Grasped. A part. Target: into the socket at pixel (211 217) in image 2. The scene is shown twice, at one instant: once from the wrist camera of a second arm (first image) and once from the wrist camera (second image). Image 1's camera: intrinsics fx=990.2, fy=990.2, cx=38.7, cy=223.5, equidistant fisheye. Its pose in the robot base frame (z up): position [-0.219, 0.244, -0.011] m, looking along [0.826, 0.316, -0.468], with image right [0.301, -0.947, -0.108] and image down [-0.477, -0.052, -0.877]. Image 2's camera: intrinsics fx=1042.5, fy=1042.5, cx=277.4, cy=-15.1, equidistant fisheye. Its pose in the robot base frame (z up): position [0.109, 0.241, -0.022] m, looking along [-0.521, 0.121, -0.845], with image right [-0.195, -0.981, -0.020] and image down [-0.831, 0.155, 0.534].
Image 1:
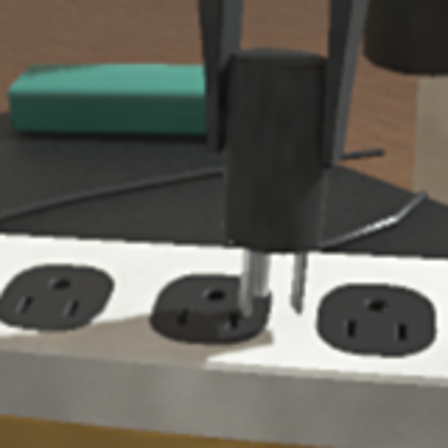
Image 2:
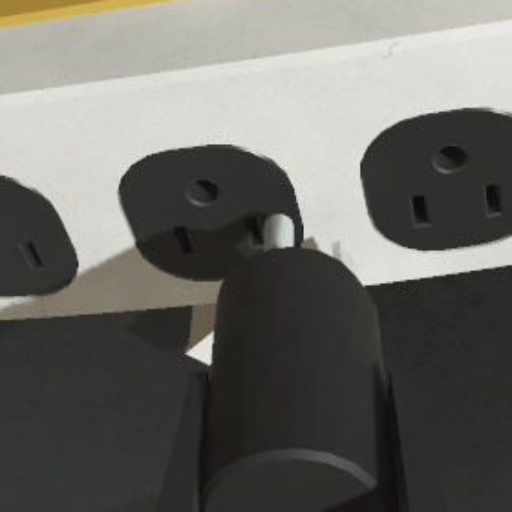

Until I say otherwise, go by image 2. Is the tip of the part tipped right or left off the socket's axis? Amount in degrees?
0 degrees
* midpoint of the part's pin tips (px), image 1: [265, 303]
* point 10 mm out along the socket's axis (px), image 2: [207, 260]
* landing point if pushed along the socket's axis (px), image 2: [297, 226]
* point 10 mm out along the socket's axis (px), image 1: [210, 273]
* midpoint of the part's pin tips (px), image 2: [297, 248]
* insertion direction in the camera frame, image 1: [0.11, 0.88, 0.47]
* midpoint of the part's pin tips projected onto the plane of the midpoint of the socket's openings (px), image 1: [264, 321]

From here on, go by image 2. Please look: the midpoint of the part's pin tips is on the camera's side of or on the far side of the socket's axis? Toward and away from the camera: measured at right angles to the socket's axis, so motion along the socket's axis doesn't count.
far side

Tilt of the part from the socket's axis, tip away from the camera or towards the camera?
away
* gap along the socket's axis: 5.3 mm
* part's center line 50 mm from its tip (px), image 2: [299, 466]
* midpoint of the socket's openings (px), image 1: [211, 307]

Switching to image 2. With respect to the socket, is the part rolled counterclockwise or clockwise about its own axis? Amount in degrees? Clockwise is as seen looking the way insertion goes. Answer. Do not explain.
counterclockwise, 20 degrees

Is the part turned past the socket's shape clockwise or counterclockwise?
counterclockwise
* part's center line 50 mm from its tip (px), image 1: [279, 99]

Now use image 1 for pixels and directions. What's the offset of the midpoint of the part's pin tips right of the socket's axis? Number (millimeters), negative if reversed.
13.3

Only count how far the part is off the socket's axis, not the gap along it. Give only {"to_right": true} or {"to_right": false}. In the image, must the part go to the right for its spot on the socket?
{"to_right": false}
